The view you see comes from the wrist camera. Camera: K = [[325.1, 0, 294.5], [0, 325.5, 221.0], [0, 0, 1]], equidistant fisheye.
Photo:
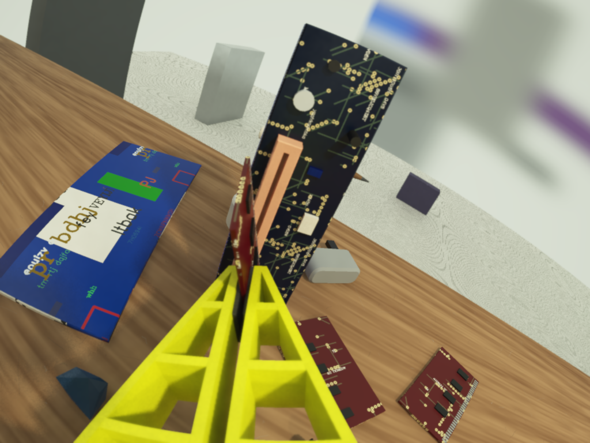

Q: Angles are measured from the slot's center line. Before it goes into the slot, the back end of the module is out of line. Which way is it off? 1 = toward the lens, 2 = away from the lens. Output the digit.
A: 2
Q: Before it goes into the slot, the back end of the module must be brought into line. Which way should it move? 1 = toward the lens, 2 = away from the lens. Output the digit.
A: 1
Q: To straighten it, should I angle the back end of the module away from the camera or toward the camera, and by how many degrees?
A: Toward the camera, 4 degrees
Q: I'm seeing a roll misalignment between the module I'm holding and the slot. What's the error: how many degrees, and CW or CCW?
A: 21° CCW
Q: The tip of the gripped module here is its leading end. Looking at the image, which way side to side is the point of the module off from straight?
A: Left
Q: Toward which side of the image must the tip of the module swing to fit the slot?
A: Right
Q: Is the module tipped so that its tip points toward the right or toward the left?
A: Its tip points toward the left.
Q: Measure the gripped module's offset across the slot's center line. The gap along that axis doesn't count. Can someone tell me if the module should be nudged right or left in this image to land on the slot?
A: It should be nudged right.
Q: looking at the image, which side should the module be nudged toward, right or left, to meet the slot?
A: right
